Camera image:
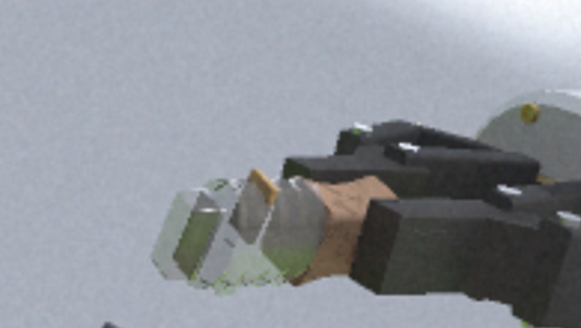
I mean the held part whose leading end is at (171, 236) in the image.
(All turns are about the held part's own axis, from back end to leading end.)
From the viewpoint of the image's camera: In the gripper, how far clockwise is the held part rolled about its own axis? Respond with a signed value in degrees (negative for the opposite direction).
15
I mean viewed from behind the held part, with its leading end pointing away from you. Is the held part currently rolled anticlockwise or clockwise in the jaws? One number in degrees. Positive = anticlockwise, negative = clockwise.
15
